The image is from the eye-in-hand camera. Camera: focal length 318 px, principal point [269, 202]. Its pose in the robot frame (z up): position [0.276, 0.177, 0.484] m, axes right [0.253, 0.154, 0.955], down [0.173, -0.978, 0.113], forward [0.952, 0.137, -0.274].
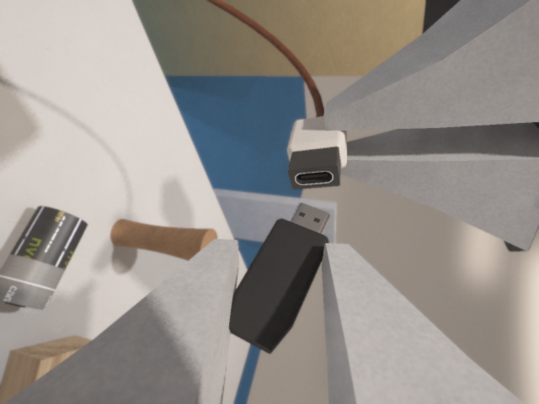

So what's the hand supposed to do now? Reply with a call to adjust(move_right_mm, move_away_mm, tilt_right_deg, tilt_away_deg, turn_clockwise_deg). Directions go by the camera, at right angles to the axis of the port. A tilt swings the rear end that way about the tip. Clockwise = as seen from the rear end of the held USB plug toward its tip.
adjust(-1.1, -3.4, 16, -10, -17)

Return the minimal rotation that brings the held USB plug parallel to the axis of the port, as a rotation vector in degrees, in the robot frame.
[-14, 10, -8]

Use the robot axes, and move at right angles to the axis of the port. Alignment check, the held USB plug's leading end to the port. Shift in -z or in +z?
-z

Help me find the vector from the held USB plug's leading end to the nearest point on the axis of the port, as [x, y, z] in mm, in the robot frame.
[-2.8, 2.1, -0.7]

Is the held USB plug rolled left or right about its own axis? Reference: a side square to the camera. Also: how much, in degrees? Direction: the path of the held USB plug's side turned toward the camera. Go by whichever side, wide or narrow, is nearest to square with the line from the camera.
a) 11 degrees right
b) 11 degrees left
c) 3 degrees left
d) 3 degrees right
b
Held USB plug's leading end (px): [314, 209]
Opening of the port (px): [313, 178]
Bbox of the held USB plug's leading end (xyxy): [298, 202, 330, 217]
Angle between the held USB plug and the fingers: 28 degrees
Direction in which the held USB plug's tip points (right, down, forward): [0.45, -0.72, 0.53]

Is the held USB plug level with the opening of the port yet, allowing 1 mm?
No
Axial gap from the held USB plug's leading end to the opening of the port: 7.7 mm
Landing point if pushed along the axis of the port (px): [316, 189]
